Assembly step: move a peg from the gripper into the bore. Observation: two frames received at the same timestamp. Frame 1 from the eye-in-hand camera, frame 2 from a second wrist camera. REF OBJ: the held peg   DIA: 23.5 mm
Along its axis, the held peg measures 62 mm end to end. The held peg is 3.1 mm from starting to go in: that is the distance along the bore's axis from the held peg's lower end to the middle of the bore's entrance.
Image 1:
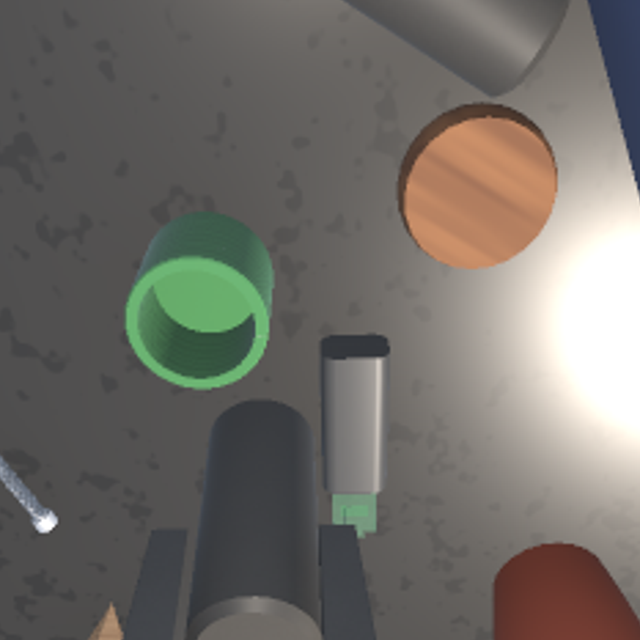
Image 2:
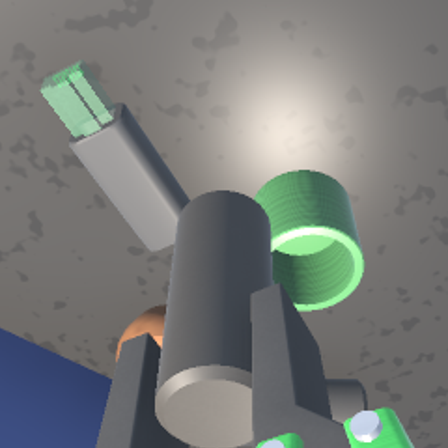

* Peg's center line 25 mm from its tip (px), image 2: (221,289)
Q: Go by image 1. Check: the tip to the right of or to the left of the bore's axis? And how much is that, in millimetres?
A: 17.7 mm right
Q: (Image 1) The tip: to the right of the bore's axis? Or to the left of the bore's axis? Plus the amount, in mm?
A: 17.7 mm right
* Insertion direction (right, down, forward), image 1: [0.00, -0.60, 0.80]
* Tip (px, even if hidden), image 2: (224,226)
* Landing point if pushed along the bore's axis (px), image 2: (224,218)
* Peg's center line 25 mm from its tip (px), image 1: (259,510)
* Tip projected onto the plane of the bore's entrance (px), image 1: (262,431)
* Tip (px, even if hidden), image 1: (261,438)
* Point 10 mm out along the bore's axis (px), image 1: (191,348)
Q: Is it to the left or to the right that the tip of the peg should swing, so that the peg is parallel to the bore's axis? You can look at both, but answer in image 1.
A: Right
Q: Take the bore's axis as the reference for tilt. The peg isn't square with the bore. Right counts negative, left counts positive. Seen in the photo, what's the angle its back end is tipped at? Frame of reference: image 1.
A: -1.8°
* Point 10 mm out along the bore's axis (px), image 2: (313,295)
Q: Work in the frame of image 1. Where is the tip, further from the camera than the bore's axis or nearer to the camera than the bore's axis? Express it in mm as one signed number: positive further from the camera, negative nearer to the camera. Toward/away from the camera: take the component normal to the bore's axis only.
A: 23.1
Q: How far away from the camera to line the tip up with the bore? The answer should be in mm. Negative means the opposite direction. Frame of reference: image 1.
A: -23.1
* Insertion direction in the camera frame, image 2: [-0.06, -0.65, 0.76]
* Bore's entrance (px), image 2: (309,271)
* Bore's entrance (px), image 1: (196,326)
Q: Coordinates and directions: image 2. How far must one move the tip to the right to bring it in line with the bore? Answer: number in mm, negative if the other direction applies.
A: 21.1
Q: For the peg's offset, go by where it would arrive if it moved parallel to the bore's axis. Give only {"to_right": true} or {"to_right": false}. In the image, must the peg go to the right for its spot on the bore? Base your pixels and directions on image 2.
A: {"to_right": true}
